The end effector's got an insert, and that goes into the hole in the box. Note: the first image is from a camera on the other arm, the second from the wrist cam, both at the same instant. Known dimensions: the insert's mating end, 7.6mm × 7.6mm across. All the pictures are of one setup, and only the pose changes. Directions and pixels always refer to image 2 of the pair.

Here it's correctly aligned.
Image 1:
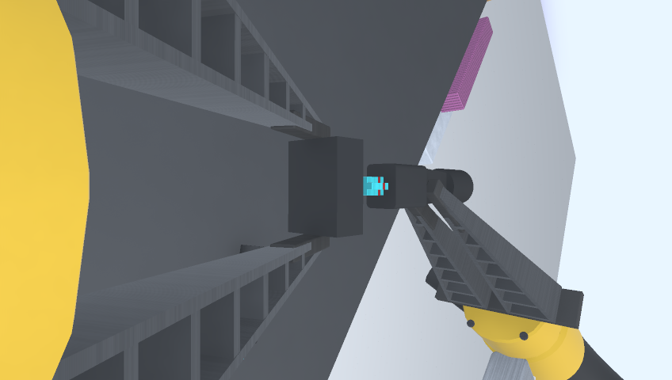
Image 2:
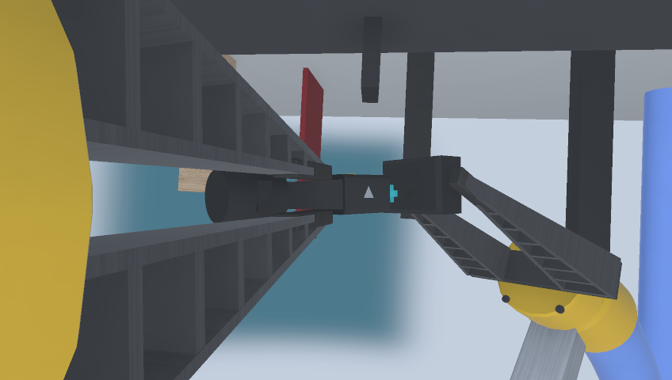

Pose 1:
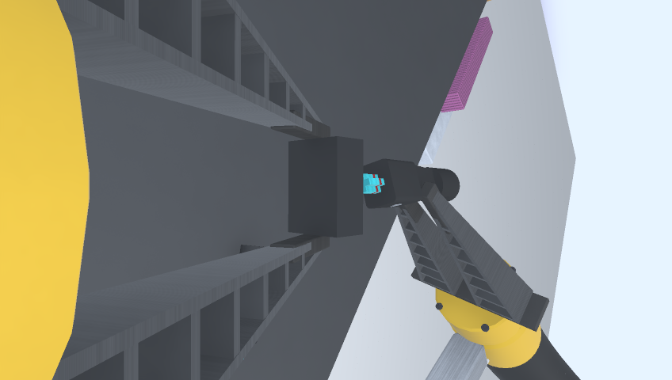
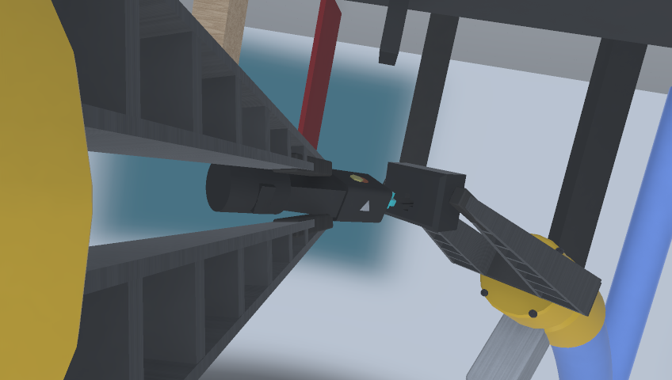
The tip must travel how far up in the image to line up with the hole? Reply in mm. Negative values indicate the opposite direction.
-1.4
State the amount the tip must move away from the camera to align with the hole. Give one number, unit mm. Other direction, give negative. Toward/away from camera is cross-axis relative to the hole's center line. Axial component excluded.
-0.6
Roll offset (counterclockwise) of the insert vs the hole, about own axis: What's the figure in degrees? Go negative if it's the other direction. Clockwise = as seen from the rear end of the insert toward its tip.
-15
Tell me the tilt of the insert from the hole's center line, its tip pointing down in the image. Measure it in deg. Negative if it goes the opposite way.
+5
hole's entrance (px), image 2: (406, 202)
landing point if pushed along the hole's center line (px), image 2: (405, 198)
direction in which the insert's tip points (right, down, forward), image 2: [0.76, 0.08, 0.65]

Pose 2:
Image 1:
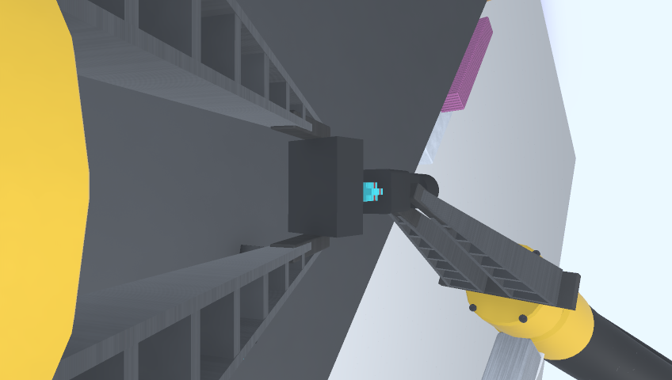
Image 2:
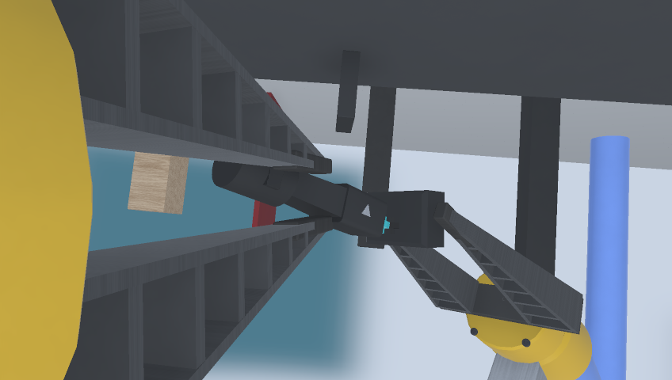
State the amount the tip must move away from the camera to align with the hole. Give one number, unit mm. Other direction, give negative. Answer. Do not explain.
+2.3
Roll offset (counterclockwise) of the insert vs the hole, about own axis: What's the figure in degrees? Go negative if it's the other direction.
-1
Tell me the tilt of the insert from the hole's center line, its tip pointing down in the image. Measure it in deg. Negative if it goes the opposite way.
+14
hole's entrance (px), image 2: (392, 225)
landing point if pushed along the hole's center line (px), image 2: (396, 225)
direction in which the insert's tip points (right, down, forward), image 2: [0.68, 0.31, 0.67]

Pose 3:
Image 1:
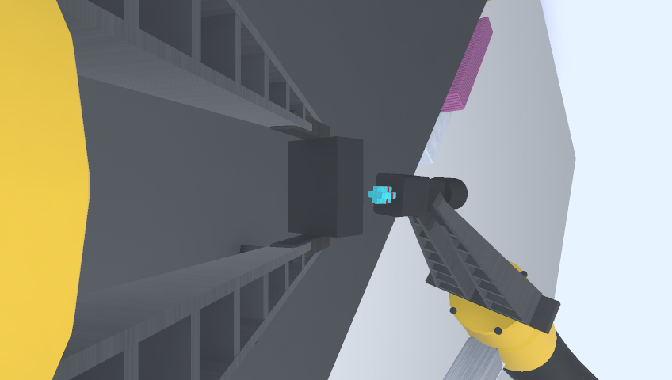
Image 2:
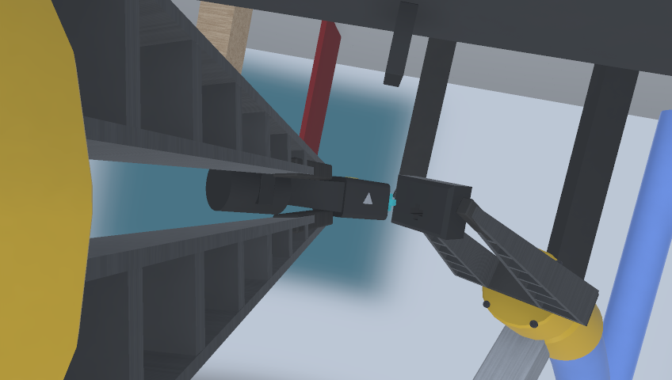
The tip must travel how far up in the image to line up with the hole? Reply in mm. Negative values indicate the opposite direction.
-4.3
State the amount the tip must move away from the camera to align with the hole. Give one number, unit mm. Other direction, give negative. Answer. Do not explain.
+4.8
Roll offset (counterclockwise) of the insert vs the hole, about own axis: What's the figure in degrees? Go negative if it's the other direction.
+6
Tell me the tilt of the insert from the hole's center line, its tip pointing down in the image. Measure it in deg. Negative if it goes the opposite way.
+3
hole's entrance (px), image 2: (416, 211)
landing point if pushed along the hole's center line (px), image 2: (424, 202)
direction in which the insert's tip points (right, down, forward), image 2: [0.76, 0.09, 0.65]
